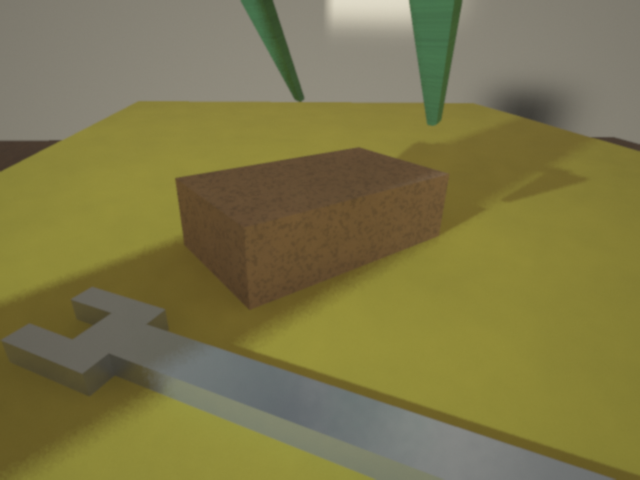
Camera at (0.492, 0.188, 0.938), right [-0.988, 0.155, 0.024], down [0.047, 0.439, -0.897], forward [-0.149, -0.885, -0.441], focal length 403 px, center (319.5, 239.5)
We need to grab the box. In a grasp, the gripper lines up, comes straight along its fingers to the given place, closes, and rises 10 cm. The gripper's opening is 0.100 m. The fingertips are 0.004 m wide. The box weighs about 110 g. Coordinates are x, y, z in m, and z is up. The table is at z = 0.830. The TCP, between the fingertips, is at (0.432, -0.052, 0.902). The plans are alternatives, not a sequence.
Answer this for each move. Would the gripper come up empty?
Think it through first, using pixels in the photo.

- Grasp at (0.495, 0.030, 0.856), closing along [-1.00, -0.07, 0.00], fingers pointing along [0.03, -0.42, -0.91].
Open fingertips: (130, 259) and (363, 240)
Their height above the table: 0.026 m
Way in: clear.
The fingers overlap it by 0.016 m from their tips.
They meet a corner or a slope.
That's too steep for friction to hold.
Answer: Yes.

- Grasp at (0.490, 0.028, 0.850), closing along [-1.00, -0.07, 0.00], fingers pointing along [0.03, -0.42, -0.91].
Open fingertips: (146, 269) and (371, 249)
Their height above the table: 0.020 m
Way in: clear.
The fingers overlap it by 0.021 m from their tips.
They meet a corner or a slope.
That's too steep for friction to hold.
Answer: Yes.

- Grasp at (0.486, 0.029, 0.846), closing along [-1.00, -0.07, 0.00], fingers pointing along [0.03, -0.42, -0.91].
Open fingertips: (158, 279) and (380, 258)
Their height above the table: 0.016 m
Way in: clear.
The fingers overlap it by 0.022 m from their tips.
They meet a corner or a slope.
That's too steep for friction to hold.
Answer: Yes.

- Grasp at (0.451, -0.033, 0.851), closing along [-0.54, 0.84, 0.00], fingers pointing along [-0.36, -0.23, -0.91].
Open fingertips: (278, 183) and (394, 232)
Their height above the table: 0.021 m
Way in: clear.
The fingers overlap it by 0.022 m from their tips.
Width at the pads: 0.078 m
Once gripped, the pads press on it head-on.
Weight: about 110 g
Center of mass: (317, 209)
The pads can hold that.
Answer: No.

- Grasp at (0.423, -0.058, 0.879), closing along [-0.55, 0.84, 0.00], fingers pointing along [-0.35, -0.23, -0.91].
Open fingertips: (314, 133) and (434, 163)
Their height above the table: 0.049 m
Way in: clear.
Between the pads: nothing. They close 0.009 m short of it.
Answer: Yes.

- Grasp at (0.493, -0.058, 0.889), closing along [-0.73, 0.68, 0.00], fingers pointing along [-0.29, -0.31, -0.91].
Open fingertips: (195, 121) and (323, 143)
Their height above the table: 0.059 m
Way in: clear.
Between the pads: nothing. They close 0.020 m short of it.
Answer: Yes.

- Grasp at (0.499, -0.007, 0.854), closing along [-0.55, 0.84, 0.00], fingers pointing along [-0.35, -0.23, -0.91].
Open fingertips: (199, 193) and (308, 255)
Their height above the table: 0.024 m
Way in: clear.
The fingers overlap it by 0.019 m from their tips.
Width at the pads: 0.078 m
Once gripped, the pads press on it about 5° from head-on.
Weight: about 110 g
Center of mass: (317, 209)
The pads can hold that.
Answer: No.

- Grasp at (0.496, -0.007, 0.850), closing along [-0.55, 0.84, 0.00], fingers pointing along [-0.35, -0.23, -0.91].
Open fingertips: (204, 200) and (313, 263)
Their height above the table: 0.020 m
Way in: clear.
The fingers overlap it by 0.024 m from their tips.
Width at the pads: 0.078 m
Once gripped, the pads press on it about 5° from head-on.
Weight: about 110 g
Center of mass: (317, 209)
The pads can hold that.
Answer: No.
